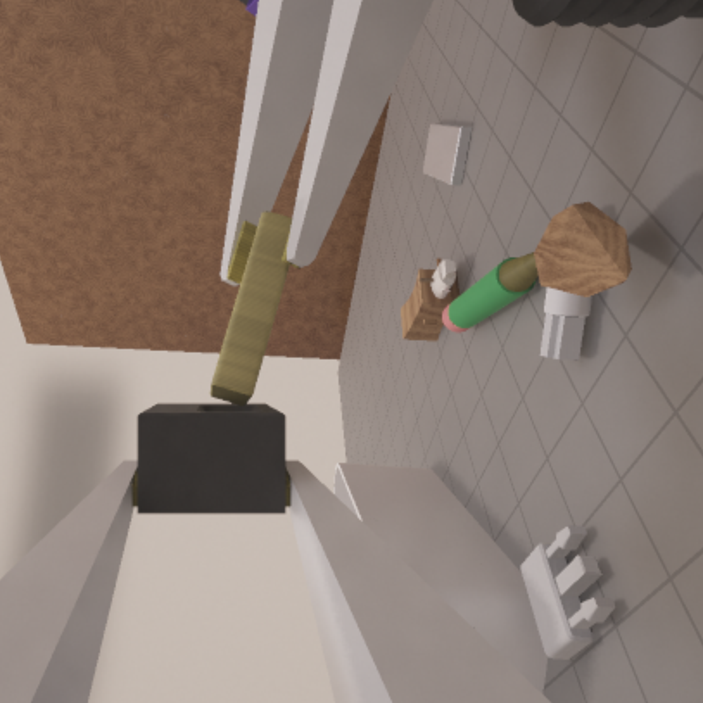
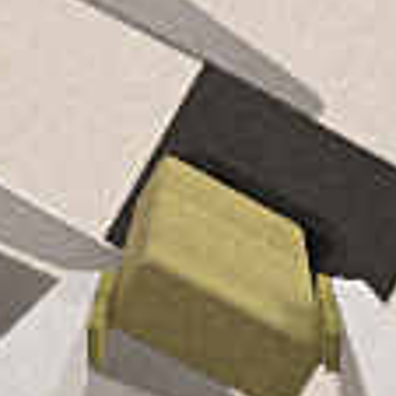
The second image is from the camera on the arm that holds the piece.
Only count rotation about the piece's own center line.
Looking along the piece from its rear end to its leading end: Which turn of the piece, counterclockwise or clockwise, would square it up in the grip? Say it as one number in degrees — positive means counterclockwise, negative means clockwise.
27.6
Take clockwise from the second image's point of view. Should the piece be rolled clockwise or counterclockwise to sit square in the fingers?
counterclockwise
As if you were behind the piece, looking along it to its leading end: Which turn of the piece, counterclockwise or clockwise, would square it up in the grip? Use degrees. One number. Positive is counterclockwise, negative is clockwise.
27.6
